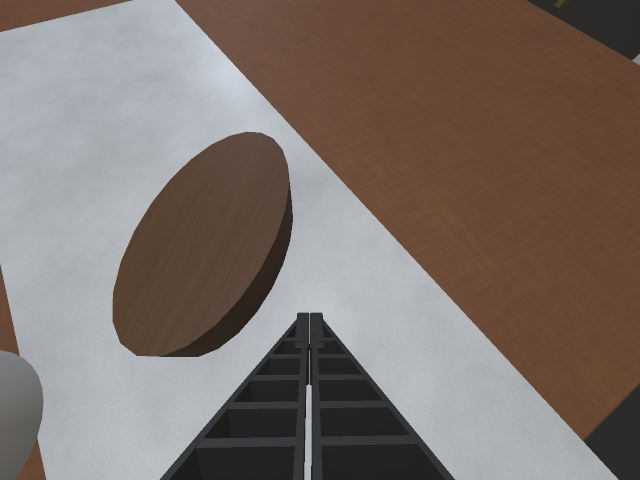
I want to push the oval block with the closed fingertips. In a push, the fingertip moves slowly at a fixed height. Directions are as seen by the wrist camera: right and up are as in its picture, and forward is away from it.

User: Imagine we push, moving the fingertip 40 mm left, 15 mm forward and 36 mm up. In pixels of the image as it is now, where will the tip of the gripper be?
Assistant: [237, 253]

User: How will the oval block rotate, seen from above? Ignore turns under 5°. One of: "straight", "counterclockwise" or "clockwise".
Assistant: straight

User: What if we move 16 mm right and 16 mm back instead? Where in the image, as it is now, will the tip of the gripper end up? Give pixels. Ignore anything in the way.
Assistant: [345, 343]

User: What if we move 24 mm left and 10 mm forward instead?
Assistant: [263, 322]

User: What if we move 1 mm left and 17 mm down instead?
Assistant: [306, 364]

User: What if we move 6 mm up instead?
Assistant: [309, 317]
